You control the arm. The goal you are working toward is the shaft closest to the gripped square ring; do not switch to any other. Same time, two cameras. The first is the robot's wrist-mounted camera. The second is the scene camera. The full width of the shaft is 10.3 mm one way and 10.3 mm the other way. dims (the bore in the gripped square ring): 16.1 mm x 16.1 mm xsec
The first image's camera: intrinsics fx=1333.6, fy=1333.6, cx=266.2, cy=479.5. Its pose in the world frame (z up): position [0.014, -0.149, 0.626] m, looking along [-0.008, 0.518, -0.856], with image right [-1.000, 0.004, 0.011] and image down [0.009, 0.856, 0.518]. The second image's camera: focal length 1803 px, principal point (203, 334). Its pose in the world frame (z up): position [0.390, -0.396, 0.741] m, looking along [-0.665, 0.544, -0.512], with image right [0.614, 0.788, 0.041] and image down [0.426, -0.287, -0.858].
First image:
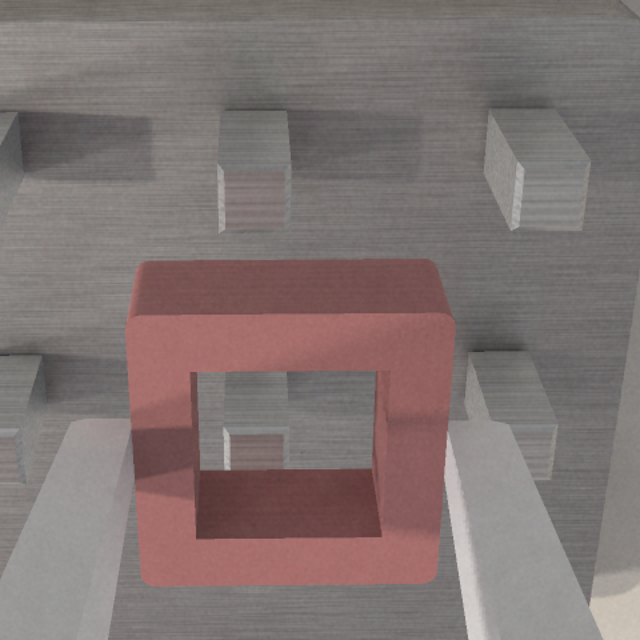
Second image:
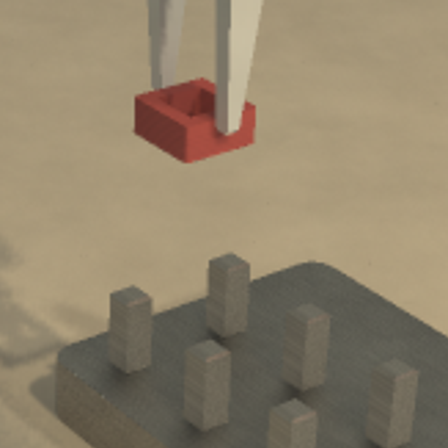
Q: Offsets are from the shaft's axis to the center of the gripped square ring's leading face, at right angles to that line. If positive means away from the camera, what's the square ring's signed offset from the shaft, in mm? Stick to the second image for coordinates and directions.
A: -2.7 mm
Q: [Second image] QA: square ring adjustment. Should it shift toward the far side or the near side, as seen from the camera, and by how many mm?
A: Far side, 2.7 mm
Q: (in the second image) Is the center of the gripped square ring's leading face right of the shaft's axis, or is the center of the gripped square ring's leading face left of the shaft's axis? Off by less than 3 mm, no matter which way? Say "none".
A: left
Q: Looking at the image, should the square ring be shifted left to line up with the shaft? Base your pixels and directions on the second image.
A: No
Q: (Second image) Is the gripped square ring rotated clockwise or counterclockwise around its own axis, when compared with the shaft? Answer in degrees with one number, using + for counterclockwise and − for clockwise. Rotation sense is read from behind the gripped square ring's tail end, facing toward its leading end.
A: 0
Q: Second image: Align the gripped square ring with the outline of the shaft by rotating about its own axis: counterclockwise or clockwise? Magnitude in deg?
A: 0 degrees
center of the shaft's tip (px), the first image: (254, 200)
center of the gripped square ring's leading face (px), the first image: (286, 393)
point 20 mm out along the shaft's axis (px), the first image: (255, 253)
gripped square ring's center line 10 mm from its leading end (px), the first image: (289, 448)
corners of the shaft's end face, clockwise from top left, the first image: (224, 171), (284, 171), (284, 228), (225, 229)
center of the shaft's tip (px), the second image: (208, 348)
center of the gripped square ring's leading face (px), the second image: (193, 138)
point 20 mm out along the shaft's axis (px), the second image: (211, 293)
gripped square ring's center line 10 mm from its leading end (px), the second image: (195, 106)
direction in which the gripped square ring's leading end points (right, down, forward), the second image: [-0.04, 0.86, 0.51]
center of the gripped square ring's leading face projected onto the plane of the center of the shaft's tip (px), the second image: (184, 351)
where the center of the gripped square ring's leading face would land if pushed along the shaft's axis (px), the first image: (273, 147)
